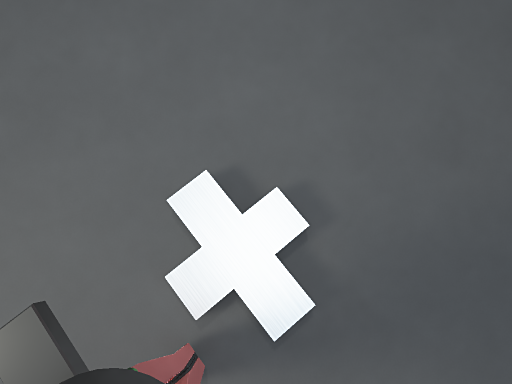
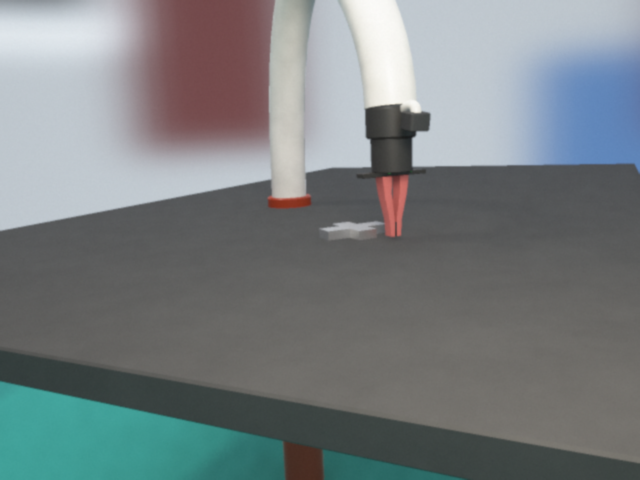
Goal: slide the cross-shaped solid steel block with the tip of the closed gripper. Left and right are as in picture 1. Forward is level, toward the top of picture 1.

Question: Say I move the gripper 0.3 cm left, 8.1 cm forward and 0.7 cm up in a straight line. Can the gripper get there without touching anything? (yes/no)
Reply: no
